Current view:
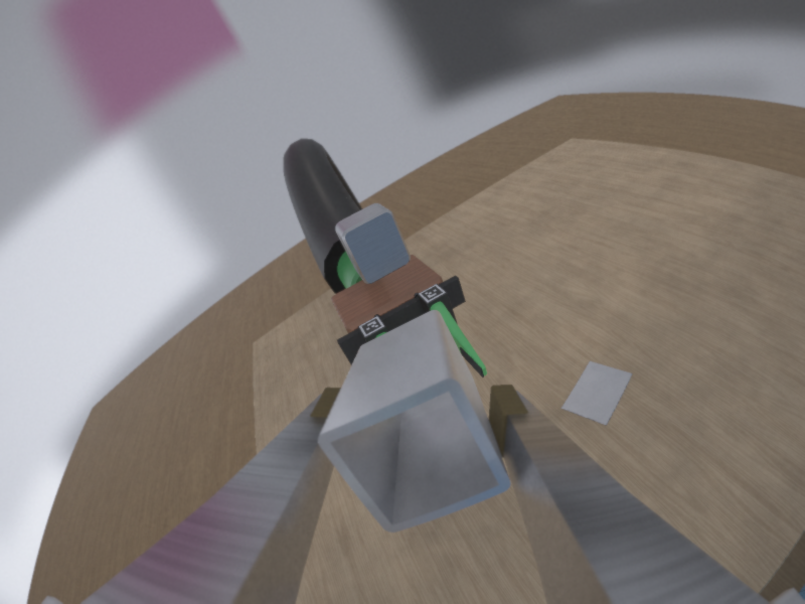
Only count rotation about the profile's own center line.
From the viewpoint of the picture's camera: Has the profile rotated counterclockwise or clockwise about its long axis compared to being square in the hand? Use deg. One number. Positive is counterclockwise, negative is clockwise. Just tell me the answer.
26.2
